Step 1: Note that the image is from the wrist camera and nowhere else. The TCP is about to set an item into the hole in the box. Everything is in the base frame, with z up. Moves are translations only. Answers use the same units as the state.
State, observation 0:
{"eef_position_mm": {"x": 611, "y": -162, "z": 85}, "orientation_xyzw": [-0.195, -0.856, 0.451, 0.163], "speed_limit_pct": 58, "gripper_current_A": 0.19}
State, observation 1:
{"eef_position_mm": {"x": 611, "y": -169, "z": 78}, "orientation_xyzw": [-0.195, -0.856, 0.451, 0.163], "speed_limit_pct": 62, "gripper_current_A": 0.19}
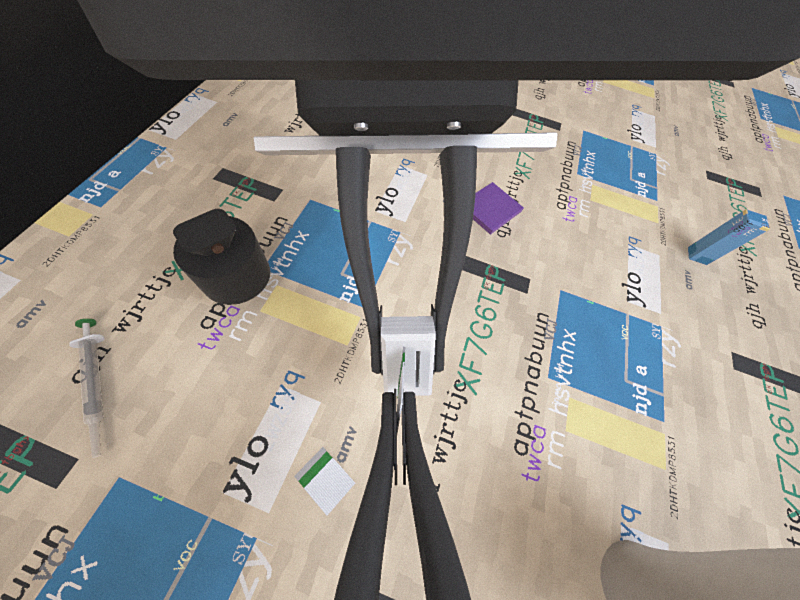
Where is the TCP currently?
{"x": 611, "y": -169, "z": 78}
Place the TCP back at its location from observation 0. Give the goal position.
{"x": 611, "y": -162, "z": 85}
